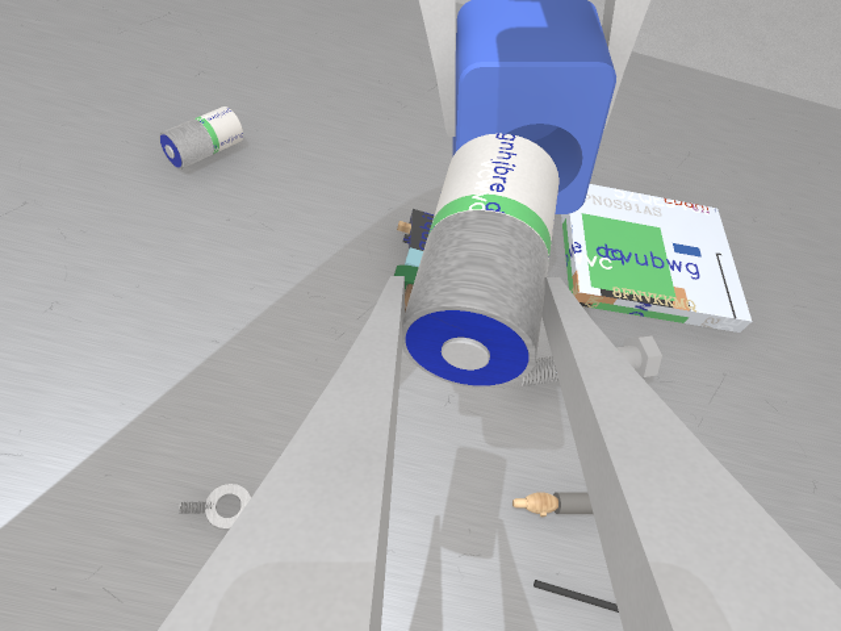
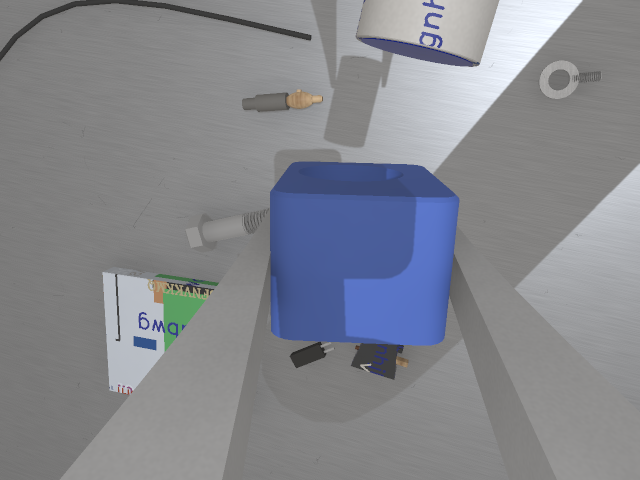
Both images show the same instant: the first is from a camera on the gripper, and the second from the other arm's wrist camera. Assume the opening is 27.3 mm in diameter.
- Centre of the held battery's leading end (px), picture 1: [502, 179]
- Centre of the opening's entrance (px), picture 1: [533, 164]
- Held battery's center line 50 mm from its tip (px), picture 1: [466, 351]
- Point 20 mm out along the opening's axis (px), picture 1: [540, 213]
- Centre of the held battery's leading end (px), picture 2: [416, 53]
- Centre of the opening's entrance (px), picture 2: [350, 172]
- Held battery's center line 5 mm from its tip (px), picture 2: [422, 27]
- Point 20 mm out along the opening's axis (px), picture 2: [354, 91]
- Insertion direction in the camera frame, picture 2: [-0.02, 0.96, 0.29]
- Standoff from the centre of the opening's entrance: 28 mm
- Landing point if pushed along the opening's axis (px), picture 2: [406, 186]
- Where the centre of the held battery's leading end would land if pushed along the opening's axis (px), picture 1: [496, 109]
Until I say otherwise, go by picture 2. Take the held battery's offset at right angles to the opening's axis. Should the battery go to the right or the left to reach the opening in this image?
The left
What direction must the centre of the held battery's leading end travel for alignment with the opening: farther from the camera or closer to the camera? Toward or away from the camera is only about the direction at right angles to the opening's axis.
Farther
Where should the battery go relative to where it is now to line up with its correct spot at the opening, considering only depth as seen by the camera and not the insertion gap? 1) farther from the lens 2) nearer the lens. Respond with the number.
1
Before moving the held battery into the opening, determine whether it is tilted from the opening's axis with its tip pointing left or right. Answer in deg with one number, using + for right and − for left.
-11
